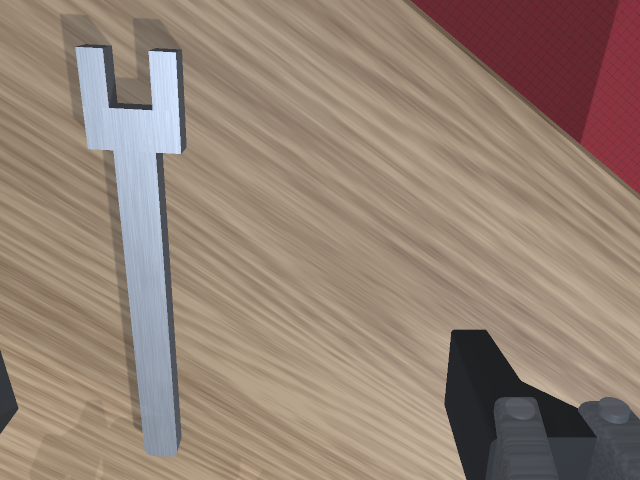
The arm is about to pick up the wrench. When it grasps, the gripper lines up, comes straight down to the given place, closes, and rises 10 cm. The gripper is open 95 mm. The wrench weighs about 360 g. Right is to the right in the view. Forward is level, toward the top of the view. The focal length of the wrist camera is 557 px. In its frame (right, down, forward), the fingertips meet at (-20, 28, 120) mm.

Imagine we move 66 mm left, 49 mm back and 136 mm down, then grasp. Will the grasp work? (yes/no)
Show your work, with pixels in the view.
Open fingertips: (41, 273) and (240, 271)
Their height above the table: 8 mm
Way in: clear.
The fingers overlap it by 3 mm from their tips.
Width at the pads: 18 mm
Once gripped, the pads press on it head-on.
Weight: about 360 g
Center of mass: (148, 263), 4 mm horizontally from the middle of where it's gripped
The pads can hold that.
Answer: yes

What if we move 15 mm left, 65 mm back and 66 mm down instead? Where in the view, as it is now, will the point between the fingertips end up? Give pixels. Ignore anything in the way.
(225, 401)

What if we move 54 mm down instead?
(254, 258)

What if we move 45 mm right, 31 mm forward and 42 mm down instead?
(415, 173)

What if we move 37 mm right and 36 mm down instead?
(381, 289)
